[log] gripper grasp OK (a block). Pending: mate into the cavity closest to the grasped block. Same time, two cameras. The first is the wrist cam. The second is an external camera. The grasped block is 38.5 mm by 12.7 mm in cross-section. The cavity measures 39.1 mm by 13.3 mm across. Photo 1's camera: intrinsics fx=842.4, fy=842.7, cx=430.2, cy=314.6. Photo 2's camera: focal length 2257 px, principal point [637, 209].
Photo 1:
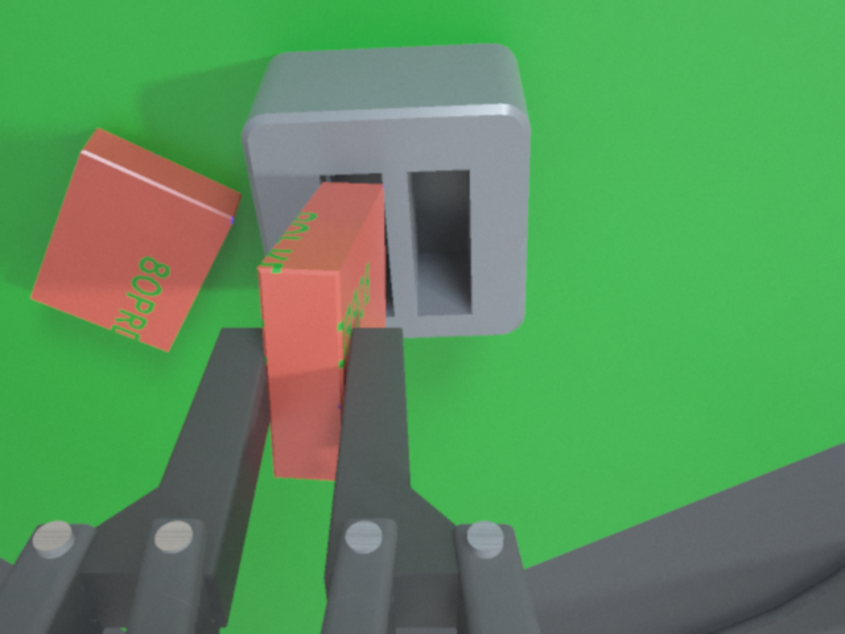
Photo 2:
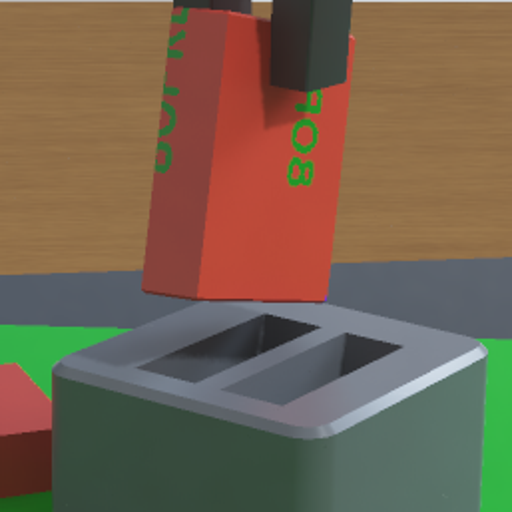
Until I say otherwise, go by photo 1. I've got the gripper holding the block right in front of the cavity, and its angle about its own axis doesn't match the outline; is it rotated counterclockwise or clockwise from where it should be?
It's rotated 3° clockwise from where it should be.
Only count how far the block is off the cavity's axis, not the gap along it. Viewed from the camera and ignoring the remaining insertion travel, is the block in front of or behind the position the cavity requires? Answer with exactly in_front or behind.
in_front
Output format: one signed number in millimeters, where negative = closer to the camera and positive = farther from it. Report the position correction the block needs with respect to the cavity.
1.2
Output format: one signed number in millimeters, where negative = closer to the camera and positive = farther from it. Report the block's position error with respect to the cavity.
-1.2
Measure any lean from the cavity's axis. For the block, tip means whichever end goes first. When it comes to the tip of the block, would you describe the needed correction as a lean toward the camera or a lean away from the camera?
Toward
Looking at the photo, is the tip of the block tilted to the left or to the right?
To the right.
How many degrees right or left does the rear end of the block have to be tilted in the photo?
7° right.
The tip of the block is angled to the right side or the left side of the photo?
It is angled to the right side.
